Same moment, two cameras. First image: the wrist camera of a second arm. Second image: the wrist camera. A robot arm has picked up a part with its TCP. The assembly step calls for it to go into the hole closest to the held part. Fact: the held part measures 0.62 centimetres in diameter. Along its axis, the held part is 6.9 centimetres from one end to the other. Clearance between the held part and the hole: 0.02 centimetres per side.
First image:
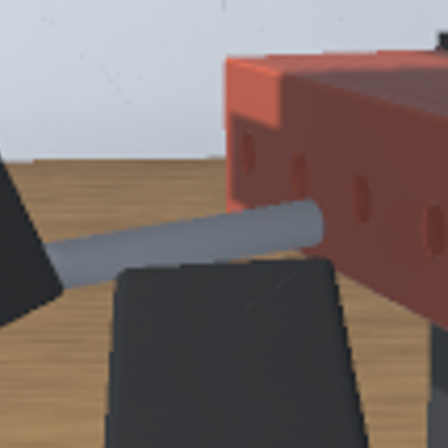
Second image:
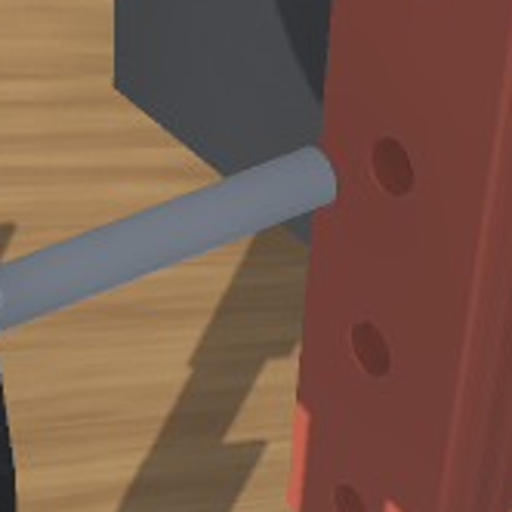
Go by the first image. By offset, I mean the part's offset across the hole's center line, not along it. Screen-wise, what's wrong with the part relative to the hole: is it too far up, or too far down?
It's too far down on the screen.

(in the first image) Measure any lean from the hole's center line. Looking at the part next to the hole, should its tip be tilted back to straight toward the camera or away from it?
Its tip should be tilted back toward the camera.

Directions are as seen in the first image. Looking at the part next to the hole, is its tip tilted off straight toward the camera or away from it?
Its tip is tilted off away from the camera.

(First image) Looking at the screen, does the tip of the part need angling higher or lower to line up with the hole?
Lower
